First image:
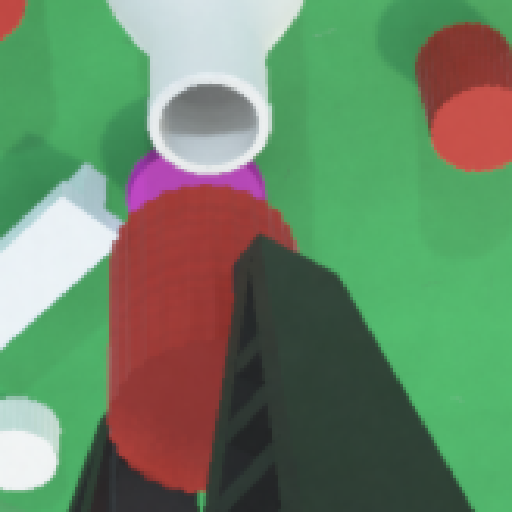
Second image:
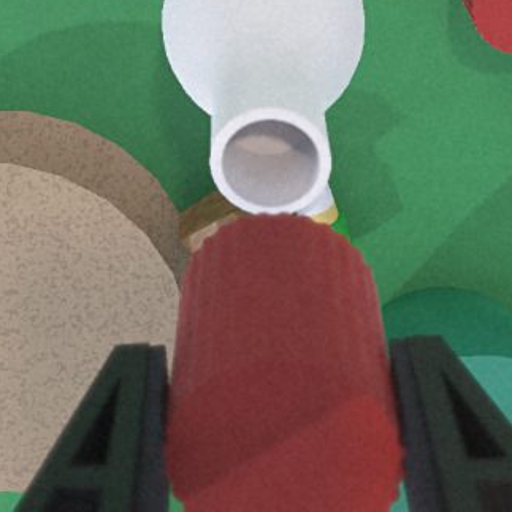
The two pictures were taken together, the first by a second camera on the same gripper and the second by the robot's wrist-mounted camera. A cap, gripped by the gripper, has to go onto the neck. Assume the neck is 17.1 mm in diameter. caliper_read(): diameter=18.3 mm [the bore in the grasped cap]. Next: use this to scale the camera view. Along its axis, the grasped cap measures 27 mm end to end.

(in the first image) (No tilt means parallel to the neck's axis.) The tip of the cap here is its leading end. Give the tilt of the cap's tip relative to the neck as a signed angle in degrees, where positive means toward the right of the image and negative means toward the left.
-2°

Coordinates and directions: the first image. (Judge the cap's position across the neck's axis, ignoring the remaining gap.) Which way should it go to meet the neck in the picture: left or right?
Right

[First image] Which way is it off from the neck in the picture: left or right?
Left

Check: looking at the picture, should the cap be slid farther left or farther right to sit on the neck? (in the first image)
Farther right

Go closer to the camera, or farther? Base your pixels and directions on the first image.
Farther.

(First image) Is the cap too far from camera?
No
